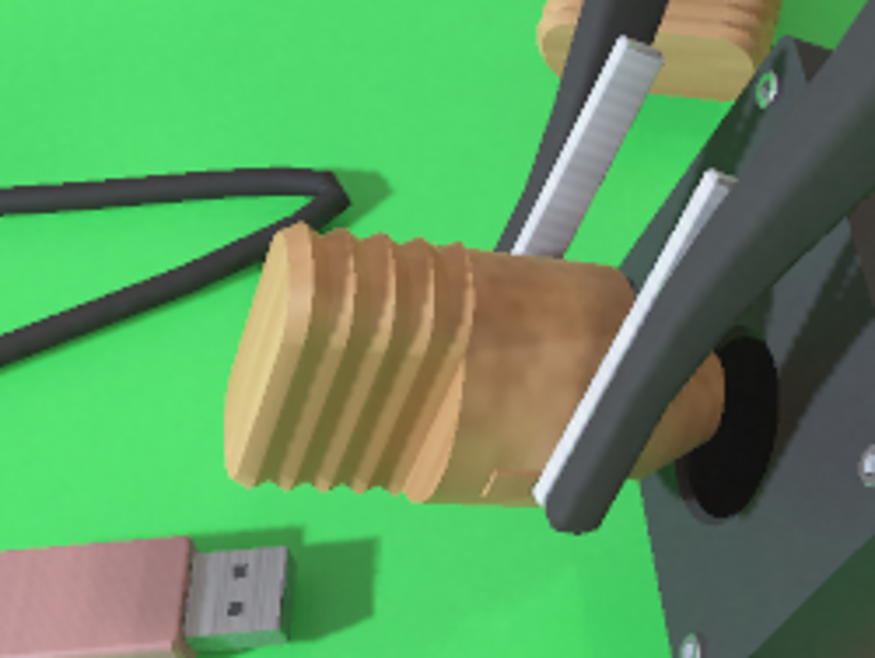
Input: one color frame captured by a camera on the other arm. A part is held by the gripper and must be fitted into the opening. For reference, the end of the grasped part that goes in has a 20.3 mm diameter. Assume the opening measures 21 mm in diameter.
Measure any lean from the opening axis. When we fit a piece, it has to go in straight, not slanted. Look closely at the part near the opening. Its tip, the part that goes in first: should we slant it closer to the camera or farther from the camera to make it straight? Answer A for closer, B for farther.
B

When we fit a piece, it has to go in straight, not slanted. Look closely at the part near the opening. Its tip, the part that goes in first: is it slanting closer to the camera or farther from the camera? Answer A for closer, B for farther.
A

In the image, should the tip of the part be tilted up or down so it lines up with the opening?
down

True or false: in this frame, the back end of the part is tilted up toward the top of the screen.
False

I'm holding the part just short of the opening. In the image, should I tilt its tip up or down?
Down

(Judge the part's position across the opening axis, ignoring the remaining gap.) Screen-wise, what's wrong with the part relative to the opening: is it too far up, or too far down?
It's too far up on the screen.

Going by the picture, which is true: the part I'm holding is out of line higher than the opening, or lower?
higher

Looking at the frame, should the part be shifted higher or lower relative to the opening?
Lower

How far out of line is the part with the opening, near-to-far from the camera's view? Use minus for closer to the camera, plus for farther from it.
+4.5 mm

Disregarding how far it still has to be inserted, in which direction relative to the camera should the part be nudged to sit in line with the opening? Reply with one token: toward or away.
toward

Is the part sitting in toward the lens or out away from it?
out
